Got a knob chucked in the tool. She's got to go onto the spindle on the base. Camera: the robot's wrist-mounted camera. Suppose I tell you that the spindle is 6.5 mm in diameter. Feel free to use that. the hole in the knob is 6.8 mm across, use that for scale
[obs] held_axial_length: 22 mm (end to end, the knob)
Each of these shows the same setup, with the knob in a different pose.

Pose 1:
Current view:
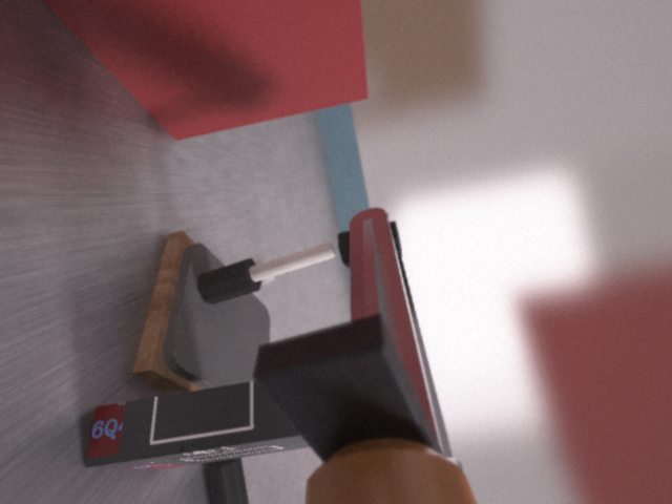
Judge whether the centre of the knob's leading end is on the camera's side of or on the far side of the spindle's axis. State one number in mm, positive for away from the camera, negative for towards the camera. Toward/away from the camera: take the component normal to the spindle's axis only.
1
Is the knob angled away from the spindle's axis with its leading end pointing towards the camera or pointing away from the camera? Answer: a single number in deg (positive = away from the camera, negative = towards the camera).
1
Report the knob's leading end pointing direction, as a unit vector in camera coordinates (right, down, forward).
[-0.95, 0.19, 0.23]

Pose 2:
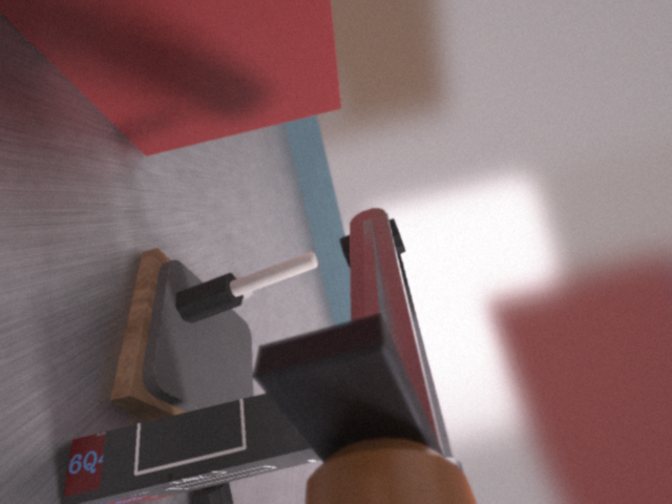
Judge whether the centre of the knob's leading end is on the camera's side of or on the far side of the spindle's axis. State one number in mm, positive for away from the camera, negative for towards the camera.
2
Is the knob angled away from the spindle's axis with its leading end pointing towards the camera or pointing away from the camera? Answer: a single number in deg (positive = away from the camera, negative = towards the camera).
0
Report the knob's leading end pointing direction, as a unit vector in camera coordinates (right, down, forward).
[-0.93, 0.34, 0.14]

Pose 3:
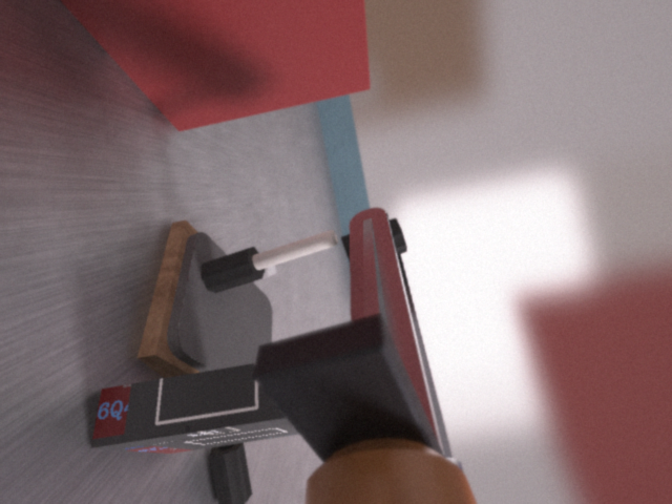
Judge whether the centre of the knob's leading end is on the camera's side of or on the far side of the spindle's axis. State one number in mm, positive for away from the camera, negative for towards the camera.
-3
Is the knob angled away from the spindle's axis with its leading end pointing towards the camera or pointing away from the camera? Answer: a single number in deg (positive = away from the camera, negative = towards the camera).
-10
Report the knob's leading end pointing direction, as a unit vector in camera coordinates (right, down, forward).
[-0.94, 0.33, 0.04]

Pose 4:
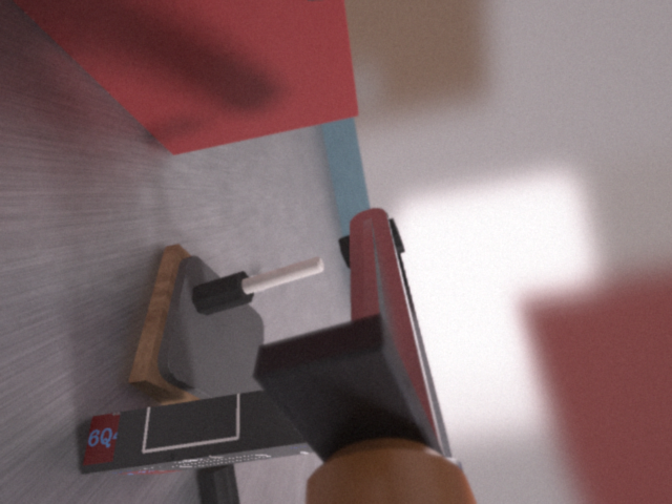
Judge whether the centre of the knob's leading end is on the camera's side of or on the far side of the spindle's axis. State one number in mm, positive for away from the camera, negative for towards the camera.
-4
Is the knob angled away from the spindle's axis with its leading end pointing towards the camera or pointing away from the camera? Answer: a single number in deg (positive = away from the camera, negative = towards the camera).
0
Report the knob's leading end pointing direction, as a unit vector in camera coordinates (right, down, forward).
[-0.91, 0.35, 0.22]

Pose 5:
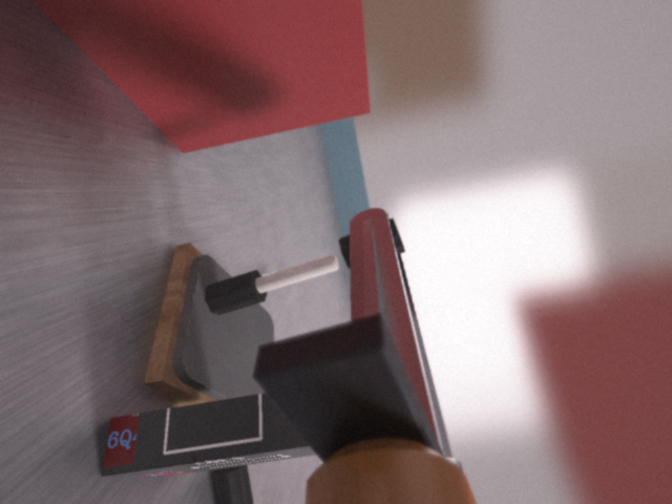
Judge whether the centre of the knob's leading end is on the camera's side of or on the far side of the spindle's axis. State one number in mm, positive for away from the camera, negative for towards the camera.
-4
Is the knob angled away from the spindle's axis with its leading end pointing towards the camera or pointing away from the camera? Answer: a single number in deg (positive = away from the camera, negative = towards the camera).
0
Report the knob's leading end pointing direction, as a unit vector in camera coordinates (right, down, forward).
[-0.91, 0.35, 0.21]

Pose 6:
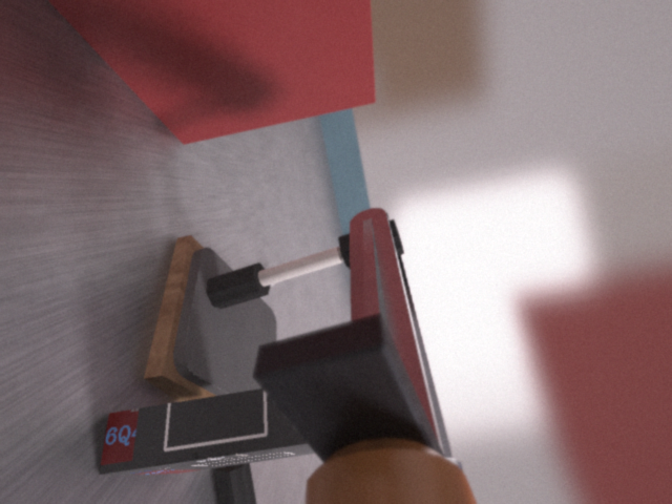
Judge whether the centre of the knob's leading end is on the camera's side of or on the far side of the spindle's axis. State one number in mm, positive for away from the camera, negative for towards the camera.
0
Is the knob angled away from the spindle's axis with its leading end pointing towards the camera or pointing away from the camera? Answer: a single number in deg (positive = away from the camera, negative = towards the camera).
0
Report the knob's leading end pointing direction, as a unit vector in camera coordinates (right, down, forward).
[-0.93, 0.29, 0.21]

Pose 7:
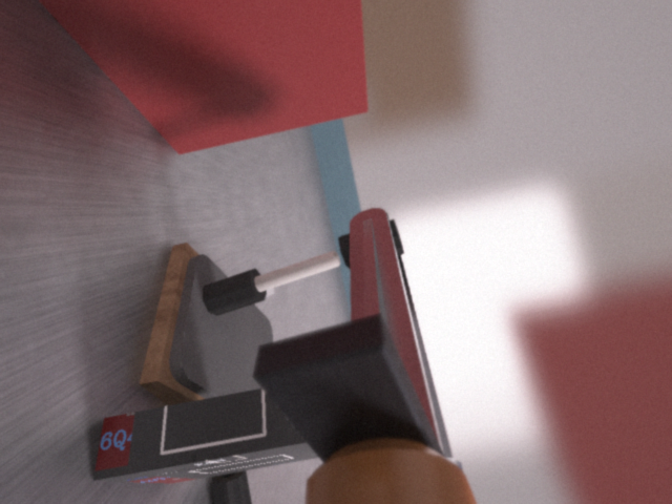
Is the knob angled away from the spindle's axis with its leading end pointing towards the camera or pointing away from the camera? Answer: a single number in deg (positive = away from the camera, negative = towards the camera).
2
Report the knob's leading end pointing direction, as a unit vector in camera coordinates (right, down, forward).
[-0.93, 0.29, 0.21]

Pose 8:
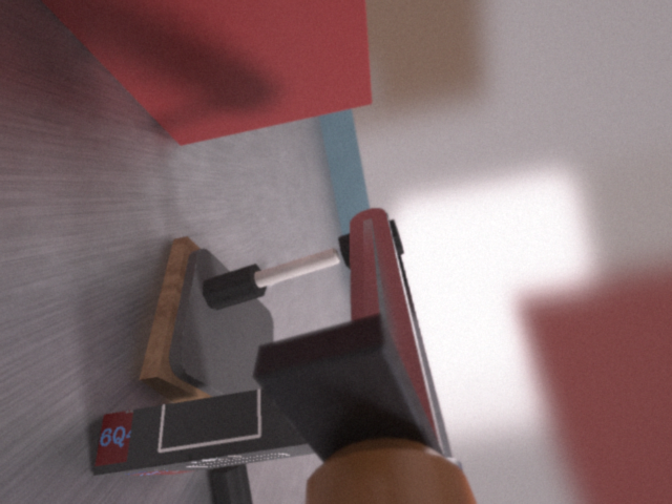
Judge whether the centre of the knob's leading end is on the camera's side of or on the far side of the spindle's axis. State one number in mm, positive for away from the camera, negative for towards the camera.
0
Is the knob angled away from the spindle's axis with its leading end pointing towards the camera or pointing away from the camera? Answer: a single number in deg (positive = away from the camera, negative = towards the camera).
0
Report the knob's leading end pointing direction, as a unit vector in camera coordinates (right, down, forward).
[-0.93, 0.29, 0.21]
